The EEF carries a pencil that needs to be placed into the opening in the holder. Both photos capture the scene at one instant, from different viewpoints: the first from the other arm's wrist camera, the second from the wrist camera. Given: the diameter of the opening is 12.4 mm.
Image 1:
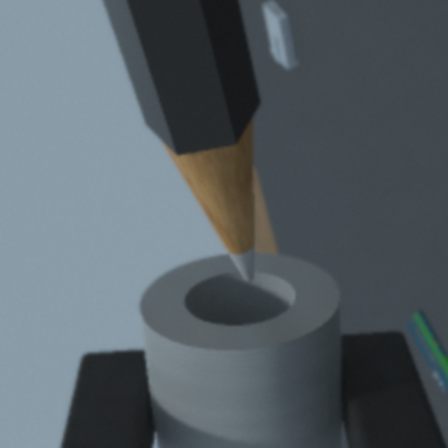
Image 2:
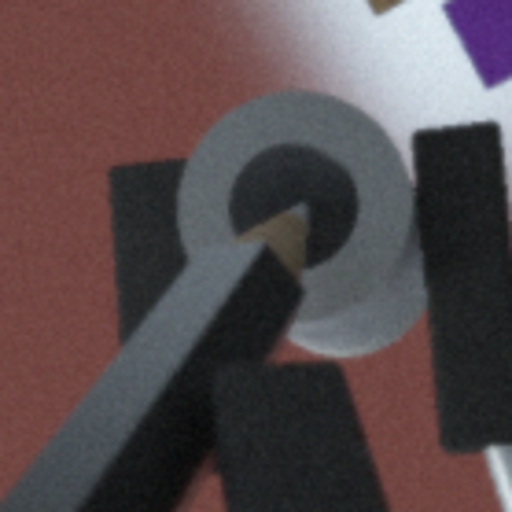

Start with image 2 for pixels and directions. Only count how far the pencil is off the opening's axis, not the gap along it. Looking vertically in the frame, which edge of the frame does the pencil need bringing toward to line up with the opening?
The top edge

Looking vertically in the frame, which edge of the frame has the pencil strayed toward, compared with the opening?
The bottom edge

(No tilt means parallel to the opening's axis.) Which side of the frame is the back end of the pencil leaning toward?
Left

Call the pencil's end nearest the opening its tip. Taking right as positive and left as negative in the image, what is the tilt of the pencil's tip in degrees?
6°

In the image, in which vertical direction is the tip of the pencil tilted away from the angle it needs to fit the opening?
Up
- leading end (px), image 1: [249, 277]
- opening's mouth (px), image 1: [239, 297]
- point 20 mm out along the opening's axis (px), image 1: [227, 125]
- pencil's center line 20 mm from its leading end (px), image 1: [213, 149]
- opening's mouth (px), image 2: [293, 206]
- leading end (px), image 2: [303, 209]
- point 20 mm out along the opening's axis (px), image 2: [265, 174]
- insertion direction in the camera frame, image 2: [0.22, 0.07, 0.97]
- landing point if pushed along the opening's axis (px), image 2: [306, 213]
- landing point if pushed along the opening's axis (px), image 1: [250, 300]

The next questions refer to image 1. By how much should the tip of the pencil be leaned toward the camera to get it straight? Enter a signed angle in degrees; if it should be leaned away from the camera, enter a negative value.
24°

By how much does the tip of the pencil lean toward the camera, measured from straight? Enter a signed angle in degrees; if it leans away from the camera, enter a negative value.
-24°
